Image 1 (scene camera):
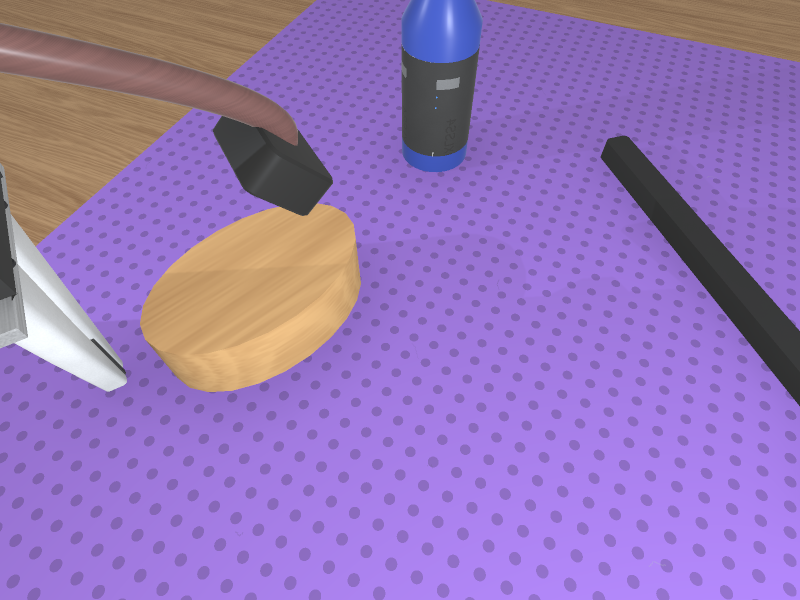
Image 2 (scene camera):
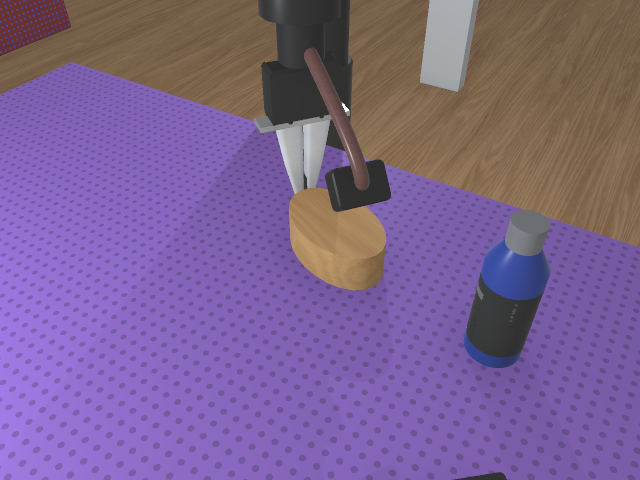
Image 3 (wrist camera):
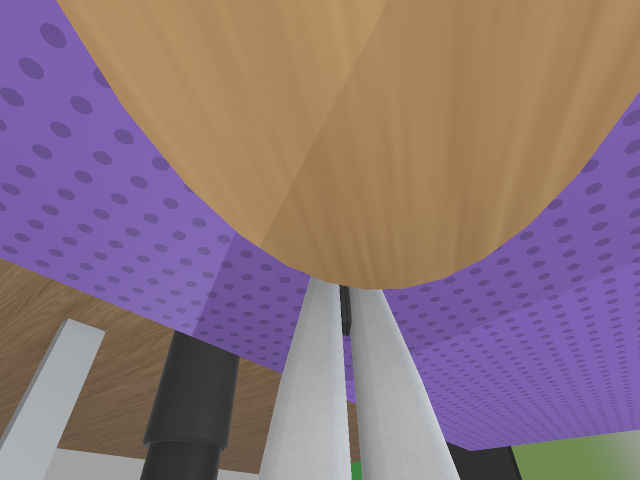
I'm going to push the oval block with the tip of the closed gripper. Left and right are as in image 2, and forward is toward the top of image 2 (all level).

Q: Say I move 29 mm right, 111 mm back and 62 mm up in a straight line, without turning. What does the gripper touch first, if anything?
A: The oval block
